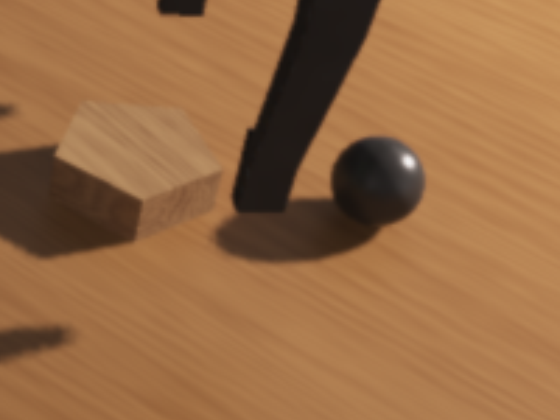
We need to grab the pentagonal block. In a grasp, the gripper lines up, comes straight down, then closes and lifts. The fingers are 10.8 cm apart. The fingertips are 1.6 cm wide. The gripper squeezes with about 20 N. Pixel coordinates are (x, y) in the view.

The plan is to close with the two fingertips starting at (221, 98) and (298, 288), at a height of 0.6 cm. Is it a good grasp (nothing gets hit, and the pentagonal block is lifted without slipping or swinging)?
No
